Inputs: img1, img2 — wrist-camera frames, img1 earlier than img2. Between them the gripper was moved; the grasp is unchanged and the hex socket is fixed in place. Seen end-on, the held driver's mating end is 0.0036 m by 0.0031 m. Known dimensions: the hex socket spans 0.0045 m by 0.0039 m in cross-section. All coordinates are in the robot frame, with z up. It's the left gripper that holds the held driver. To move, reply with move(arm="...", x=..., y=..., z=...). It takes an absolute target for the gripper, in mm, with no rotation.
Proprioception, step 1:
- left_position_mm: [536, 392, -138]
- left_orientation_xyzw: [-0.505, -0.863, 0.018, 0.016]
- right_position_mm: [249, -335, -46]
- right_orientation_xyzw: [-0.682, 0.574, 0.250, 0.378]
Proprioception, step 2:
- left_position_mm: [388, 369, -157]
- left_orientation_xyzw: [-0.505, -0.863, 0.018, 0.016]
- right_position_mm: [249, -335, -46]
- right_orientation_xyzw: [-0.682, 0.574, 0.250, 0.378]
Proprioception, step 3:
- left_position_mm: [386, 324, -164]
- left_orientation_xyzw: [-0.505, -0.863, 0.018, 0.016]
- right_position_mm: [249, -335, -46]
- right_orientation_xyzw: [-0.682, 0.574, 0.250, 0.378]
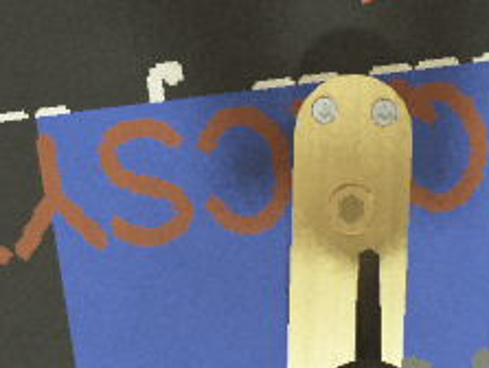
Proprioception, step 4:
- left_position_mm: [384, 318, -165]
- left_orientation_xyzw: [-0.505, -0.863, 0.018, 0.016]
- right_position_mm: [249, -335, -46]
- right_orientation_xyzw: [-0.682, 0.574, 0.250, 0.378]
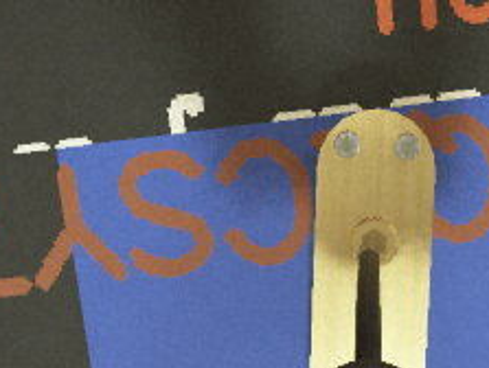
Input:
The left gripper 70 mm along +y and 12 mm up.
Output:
move(arm="left", x=384, y=388, z=-153)
